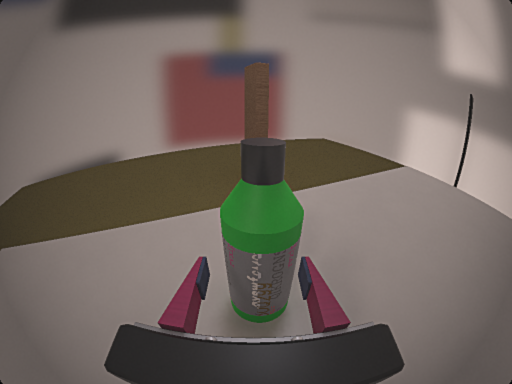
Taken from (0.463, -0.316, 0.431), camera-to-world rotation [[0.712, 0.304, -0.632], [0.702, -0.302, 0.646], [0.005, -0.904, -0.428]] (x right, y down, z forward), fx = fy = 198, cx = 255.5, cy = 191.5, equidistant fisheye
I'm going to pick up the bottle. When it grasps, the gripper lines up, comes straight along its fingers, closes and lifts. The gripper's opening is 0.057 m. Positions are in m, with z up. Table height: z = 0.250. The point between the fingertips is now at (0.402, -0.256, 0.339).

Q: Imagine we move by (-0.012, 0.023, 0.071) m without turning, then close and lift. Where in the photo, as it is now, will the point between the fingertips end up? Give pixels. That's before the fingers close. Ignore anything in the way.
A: (268, 141)

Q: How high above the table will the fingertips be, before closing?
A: 0.160 m

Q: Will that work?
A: No.

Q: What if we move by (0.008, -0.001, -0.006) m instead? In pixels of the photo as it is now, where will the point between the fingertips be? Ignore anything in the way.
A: (261, 280)

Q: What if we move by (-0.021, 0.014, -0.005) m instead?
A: (247, 247)

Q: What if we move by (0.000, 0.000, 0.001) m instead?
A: (253, 266)

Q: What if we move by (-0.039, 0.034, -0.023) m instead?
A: (250, 242)
